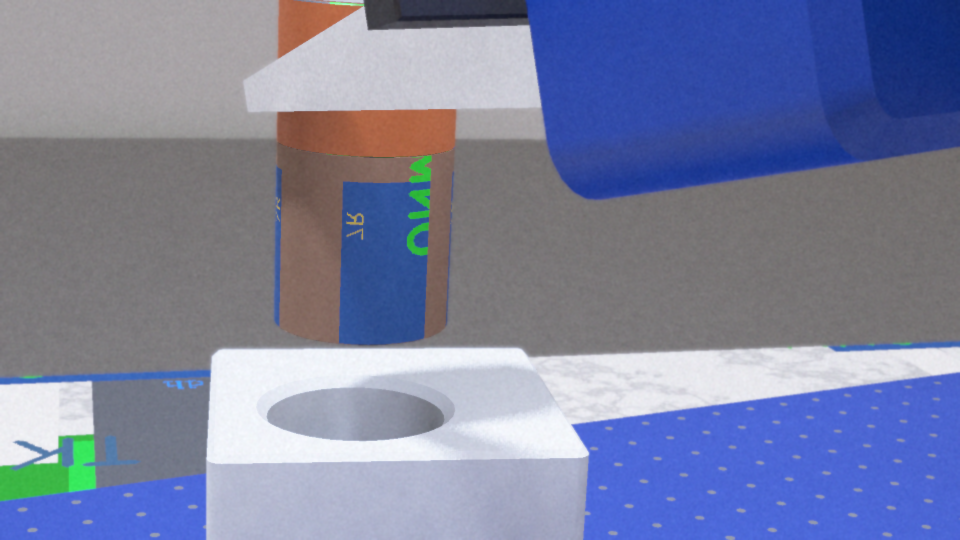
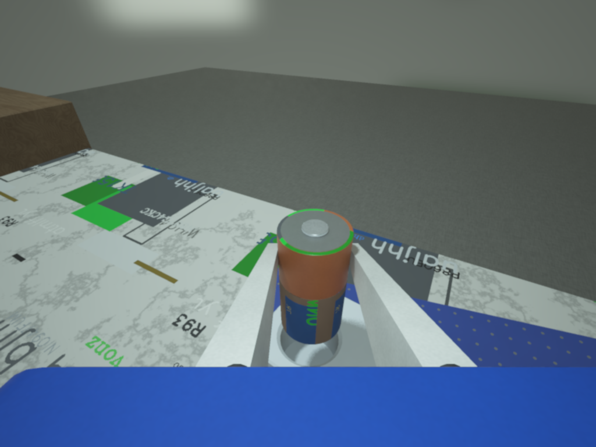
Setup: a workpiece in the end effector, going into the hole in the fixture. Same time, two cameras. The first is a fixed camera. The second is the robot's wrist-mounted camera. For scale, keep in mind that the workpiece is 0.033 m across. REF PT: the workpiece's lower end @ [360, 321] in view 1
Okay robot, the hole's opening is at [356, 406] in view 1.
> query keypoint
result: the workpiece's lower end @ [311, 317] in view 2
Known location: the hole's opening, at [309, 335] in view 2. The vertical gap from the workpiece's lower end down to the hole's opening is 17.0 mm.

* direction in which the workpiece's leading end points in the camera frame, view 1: [-0.05, 0.97, 0.24]
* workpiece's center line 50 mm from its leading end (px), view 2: [314, 248]
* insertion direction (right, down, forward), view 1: [-0.04, 0.97, 0.24]
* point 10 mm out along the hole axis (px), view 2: [309, 325]
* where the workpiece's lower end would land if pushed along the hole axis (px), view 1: [358, 405]
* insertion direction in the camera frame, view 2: [0.00, 0.81, 0.58]
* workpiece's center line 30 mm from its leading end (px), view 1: [365, 166]
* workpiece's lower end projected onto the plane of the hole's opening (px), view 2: [310, 335]
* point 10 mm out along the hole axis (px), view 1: [357, 356]
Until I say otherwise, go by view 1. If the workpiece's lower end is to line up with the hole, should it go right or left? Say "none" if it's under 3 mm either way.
none
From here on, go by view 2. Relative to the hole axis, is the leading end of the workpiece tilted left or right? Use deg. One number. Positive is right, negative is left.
0
